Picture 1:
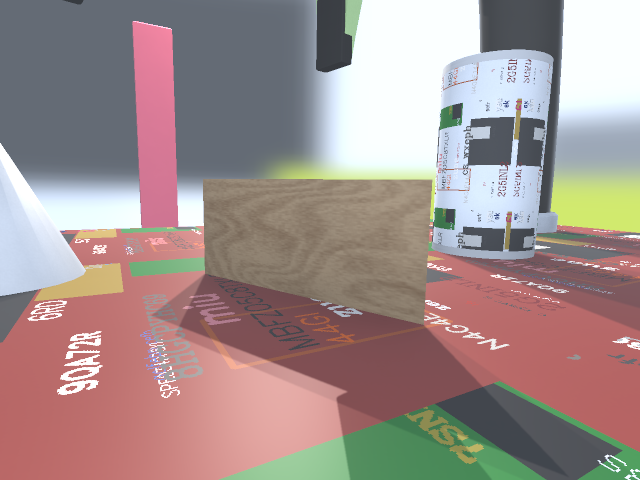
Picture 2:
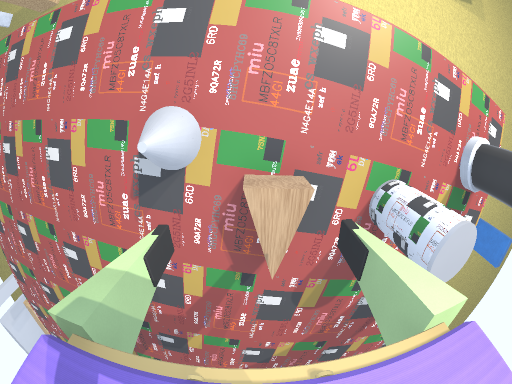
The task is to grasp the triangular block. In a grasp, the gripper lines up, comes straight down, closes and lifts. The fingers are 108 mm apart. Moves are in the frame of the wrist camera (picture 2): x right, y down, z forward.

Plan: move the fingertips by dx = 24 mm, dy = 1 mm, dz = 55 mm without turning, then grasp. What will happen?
The fingers miss it, and close on air.

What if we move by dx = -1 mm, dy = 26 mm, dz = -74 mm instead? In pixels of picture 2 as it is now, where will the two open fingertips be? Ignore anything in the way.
(110, 337) and (396, 332)

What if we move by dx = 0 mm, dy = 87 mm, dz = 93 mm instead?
(208, 294) and (303, 291)
